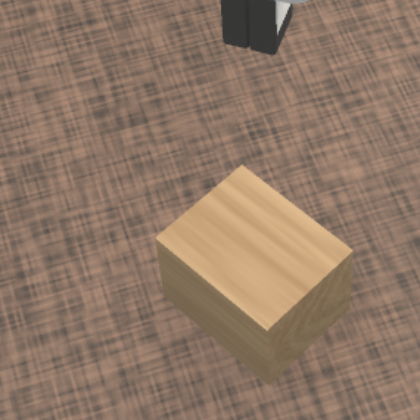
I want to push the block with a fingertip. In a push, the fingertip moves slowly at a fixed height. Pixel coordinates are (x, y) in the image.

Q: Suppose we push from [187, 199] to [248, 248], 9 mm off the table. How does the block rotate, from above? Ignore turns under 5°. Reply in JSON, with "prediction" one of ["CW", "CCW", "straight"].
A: {"prediction": "CW"}
